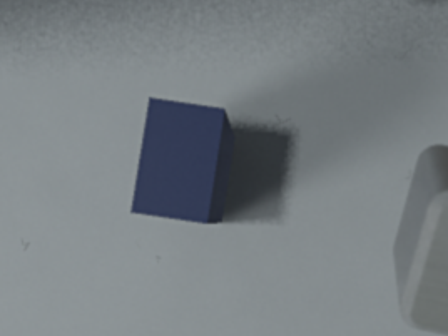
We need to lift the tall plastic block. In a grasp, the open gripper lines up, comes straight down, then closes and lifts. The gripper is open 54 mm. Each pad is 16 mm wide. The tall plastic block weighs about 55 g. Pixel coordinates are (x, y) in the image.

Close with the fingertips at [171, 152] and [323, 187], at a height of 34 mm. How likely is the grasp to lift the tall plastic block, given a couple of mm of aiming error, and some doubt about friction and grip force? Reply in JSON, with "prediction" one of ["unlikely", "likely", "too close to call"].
{"prediction": "unlikely"}
